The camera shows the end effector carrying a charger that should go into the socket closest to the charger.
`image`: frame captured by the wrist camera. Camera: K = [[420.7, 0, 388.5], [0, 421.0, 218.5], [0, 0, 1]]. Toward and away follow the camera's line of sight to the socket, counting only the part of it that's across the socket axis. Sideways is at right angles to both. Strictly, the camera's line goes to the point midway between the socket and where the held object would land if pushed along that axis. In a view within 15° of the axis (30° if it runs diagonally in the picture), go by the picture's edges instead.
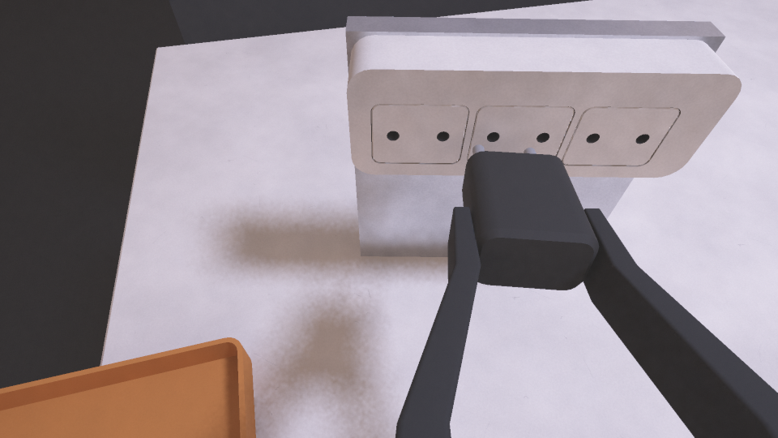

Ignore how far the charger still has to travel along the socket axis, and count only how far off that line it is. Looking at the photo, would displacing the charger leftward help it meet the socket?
No
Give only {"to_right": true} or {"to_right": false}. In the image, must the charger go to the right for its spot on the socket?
{"to_right": true}
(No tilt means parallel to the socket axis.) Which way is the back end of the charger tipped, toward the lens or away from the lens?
Toward the lens
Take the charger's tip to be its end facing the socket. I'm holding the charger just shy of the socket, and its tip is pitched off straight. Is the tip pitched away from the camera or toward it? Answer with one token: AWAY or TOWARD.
AWAY
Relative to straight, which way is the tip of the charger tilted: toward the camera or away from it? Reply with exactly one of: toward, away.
away
